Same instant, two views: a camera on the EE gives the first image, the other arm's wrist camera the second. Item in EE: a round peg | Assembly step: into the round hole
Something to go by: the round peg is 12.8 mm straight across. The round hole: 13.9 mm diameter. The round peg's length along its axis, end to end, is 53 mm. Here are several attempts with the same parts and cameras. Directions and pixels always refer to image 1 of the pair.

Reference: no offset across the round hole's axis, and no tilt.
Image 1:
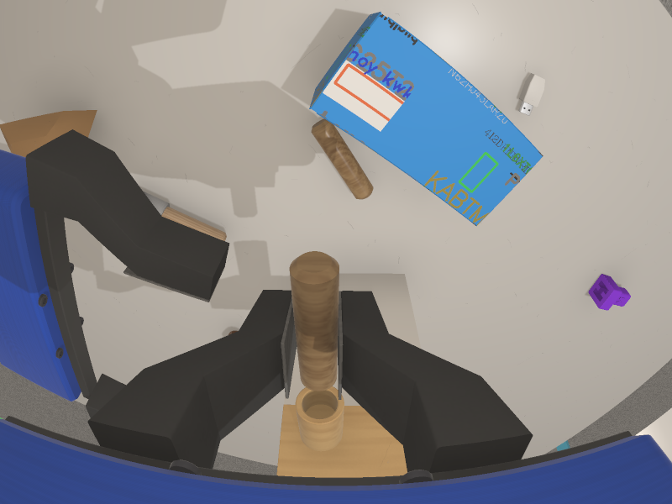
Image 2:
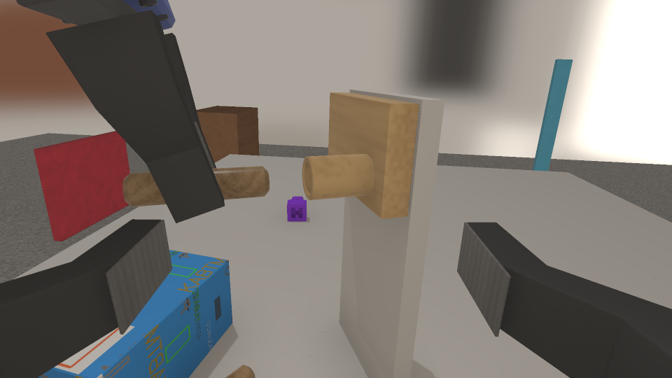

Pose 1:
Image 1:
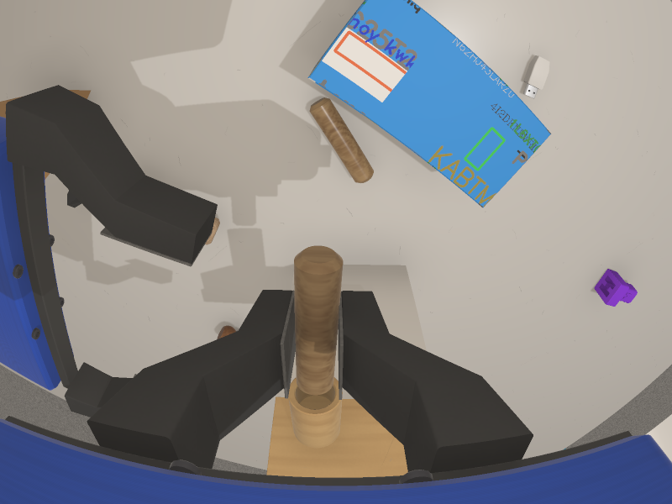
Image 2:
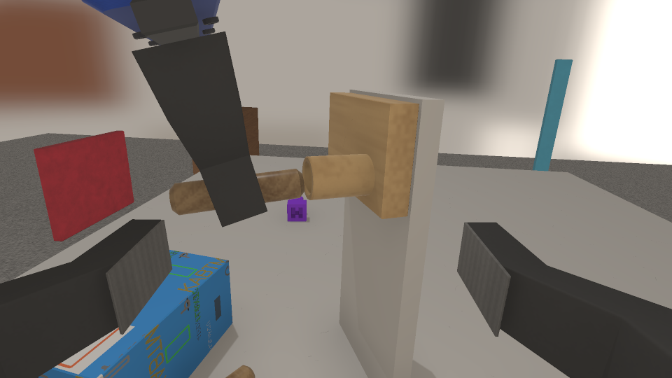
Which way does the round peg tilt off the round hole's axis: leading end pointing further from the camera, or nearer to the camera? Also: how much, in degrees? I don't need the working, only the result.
4° nearer
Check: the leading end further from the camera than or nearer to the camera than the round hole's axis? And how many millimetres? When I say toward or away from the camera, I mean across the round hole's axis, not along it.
2 mm further
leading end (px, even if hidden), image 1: [314, 384]

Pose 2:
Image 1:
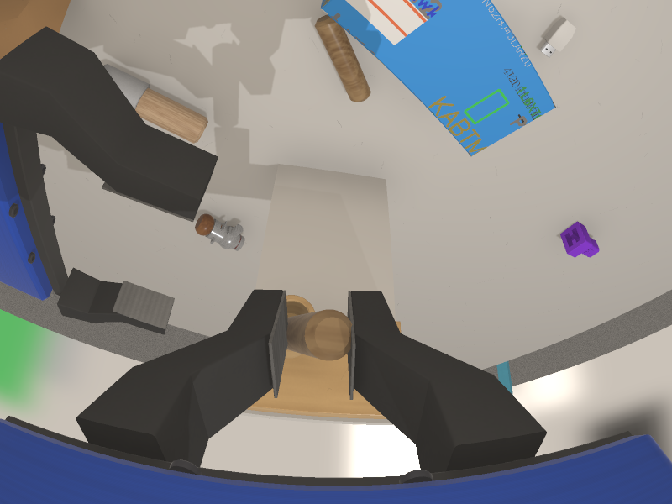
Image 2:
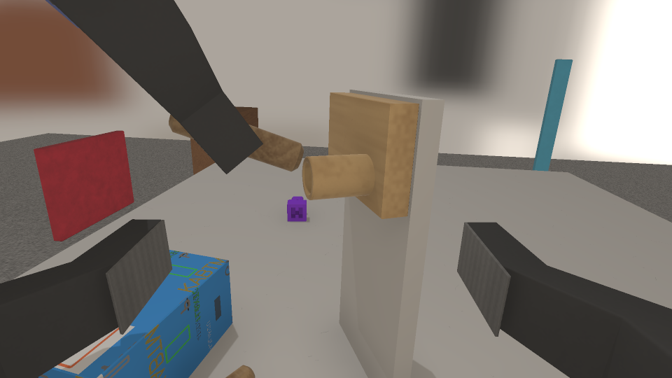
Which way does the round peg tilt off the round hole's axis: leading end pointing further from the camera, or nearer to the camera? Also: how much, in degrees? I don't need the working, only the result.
20° further
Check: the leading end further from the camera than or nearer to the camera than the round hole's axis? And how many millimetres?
9 mm nearer
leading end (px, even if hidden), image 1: [291, 333]
